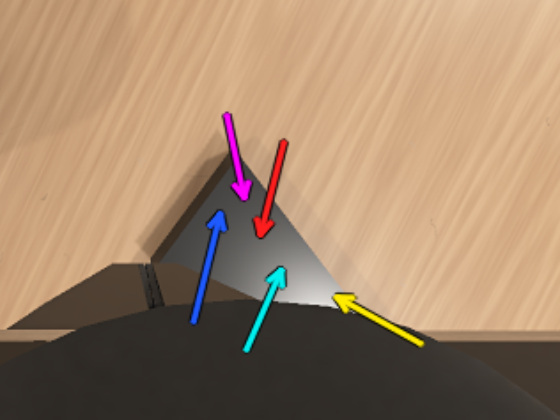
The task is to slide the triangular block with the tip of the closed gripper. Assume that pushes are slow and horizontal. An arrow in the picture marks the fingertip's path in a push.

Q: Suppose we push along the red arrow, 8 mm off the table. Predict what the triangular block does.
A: It slides, and turns counterclockwise by about 25° (seen from above).
